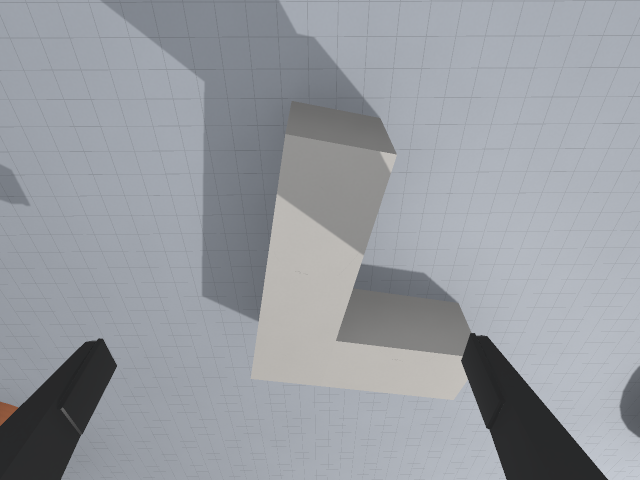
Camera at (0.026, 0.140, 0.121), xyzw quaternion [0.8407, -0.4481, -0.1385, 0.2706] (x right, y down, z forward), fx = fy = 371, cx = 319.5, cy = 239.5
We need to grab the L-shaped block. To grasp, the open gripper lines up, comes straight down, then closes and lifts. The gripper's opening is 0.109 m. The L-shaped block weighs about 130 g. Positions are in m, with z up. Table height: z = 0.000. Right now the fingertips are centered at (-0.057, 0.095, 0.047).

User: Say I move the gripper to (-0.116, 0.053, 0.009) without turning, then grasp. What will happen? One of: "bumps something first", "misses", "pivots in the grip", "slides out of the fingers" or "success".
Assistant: misses

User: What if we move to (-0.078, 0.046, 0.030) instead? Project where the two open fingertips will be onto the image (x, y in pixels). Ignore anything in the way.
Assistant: (232, 387) and (494, 383)
